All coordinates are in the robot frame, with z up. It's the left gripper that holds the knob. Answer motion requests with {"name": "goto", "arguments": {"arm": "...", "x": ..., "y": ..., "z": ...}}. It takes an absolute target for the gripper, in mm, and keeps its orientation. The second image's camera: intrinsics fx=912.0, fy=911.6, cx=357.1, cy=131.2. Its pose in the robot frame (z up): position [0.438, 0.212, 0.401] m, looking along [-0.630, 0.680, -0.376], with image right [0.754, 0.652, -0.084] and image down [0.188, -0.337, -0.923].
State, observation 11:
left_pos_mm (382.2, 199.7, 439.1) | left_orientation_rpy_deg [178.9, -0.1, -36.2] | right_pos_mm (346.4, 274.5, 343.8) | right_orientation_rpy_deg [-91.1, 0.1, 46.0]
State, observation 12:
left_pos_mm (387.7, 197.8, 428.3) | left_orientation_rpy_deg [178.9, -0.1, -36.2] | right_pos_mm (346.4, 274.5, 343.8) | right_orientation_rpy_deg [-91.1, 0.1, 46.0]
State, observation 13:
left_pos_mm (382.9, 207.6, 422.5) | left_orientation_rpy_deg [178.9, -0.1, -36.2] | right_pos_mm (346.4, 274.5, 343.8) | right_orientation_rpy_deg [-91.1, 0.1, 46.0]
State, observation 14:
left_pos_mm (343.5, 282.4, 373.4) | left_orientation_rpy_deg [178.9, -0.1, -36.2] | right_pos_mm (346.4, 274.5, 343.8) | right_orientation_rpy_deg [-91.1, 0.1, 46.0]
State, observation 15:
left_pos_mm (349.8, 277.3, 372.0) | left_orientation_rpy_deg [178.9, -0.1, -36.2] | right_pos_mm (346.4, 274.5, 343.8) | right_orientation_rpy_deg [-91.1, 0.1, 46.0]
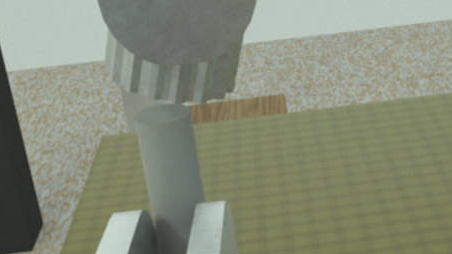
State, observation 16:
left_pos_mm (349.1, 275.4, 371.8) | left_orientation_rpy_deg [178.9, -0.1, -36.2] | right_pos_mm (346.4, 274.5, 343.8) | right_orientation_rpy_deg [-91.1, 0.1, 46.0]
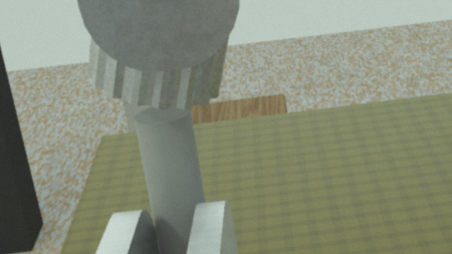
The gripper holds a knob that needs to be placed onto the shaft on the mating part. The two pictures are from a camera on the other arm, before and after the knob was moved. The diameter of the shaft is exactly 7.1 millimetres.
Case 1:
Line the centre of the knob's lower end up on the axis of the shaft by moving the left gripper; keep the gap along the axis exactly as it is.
{"name": "goto", "arguments": {"arm": "left", "x": 347.6, "y": 276.7, "z": 371.8}}

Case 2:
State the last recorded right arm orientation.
[-91.1, 0.1, 46.0]
